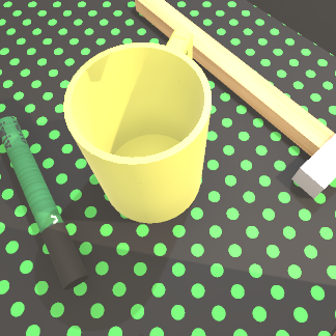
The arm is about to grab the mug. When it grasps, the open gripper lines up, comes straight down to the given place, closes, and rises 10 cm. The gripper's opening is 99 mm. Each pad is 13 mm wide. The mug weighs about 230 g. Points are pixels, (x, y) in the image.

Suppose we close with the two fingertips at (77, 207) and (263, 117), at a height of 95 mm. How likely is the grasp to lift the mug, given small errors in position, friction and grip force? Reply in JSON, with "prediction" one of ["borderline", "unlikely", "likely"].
{"prediction": "unlikely"}
